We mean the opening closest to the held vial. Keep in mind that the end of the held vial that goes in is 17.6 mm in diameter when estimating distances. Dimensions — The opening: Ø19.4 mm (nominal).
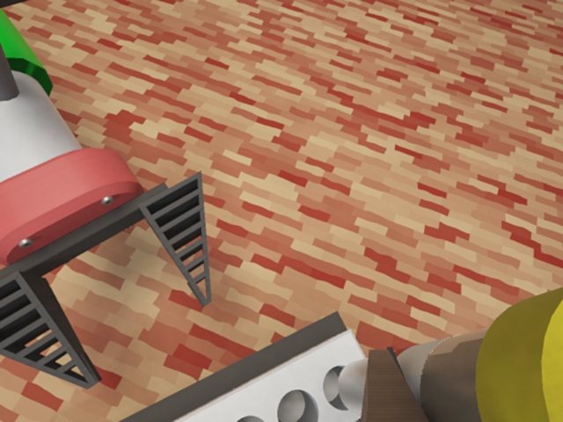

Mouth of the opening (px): [342, 387]
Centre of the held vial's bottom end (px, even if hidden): [362, 387]
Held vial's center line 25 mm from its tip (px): [380, 389]
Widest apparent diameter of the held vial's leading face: 51 px
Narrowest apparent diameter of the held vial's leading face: 43 px
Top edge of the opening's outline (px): [341, 365]
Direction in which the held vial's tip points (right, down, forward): [0.00, 0.44, 0.90]
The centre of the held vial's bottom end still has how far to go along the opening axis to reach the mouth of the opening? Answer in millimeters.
Unclear when looking along the axis: probably 39 to 59 mm. A look from the side would help.
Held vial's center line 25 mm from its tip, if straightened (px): [386, 390]
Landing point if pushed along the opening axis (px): [334, 383]
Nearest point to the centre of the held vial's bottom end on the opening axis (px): [372, 392]
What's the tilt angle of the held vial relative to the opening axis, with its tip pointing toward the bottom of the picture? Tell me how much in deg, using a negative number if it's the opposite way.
1
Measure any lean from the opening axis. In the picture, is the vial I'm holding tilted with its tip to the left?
No
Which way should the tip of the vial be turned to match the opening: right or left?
Left
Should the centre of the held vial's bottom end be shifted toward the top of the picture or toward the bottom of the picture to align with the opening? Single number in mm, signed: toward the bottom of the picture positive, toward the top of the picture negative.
1.6
